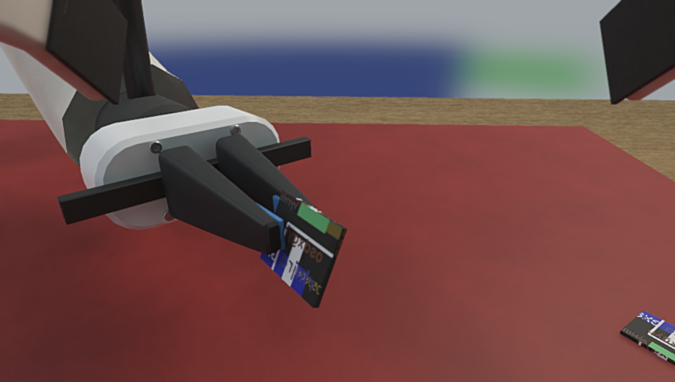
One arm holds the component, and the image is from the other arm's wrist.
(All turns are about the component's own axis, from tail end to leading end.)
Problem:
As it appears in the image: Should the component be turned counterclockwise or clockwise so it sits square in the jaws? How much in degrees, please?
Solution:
25.3 degrees counterclockwise
